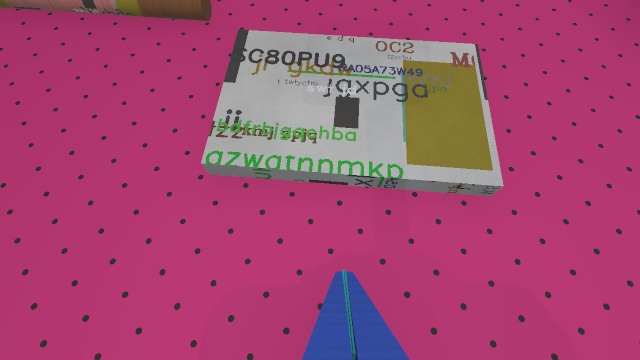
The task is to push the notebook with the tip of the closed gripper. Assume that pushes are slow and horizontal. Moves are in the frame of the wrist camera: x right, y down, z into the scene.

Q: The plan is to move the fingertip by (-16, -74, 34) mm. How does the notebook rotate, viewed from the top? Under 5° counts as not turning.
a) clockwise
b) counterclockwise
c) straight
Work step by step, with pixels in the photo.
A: The push goes from (343, 279) to (308, 117).
In the photo, it goes mostly up.
The center of mass is at (352, 104).
The push's line passes left of the center of mass.
Pushing up, left of the center of mass, turns it clockwise.
Answer: a
